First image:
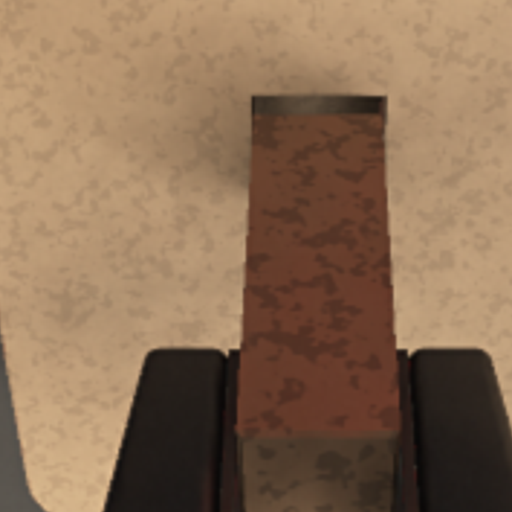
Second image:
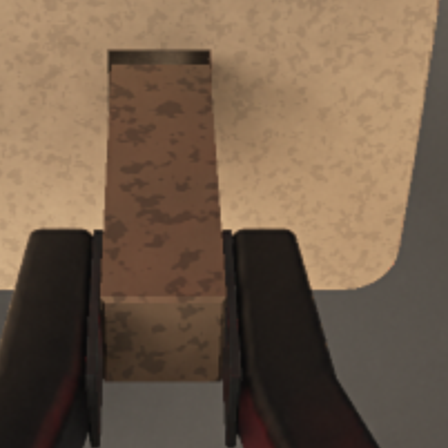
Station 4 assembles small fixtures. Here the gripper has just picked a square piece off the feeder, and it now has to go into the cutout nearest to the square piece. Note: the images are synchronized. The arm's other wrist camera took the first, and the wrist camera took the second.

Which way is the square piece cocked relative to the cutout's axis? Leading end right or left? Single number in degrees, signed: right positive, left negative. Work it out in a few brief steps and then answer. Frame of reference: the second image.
Leading end at (160, 102)
30 mm back along its center line: (162, 279)
If it were straight, that would be at (161, 279)
The difference has a component of 1.0 px right
At about 10.49 px/mm, that's 1.0 / 10.49 = 0.1 mm
Its tail end leans asin(0.1 / 30) = 0° that way
Final answer: 0

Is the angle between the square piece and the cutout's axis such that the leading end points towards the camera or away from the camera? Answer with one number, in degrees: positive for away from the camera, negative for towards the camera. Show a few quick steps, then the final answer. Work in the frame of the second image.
If it were straight, the square piece would be seen about 34° from end-on
It's seen about 34° from end-on
Its tail end leans 34 - 34 = 0°
Final answer: 0

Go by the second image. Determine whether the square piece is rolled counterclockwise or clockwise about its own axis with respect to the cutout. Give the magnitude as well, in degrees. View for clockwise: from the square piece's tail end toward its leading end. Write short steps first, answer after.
Across its leading end, its midline runs from (112, 103) to (208, 102)
Matched to the cutout, that would run from (112, 103) to (208, 102)
So it's rolled about 0°
Final answer: 0 deg

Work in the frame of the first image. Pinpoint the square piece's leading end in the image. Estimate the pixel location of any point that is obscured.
(317, 165)

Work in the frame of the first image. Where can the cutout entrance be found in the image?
(318, 151)

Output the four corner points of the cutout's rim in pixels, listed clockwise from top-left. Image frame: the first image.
(251, 96), (385, 96), (381, 204), (254, 204)

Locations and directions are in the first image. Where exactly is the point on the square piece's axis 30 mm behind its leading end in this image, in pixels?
(318, 403)

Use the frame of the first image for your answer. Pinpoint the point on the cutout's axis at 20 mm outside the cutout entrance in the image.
(319, 296)

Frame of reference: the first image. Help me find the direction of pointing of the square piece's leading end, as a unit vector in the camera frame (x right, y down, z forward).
[0.00, -0.71, 0.70]

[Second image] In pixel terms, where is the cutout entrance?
(159, 93)

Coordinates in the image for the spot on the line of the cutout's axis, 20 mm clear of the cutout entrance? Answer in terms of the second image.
(160, 200)

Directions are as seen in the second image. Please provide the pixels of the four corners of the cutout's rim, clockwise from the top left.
(108, 50), (211, 50), (208, 133), (111, 133)

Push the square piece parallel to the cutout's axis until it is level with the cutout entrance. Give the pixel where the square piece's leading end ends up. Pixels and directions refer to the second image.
(160, 92)

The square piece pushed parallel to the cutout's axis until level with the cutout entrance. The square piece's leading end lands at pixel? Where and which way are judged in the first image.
(317, 151)
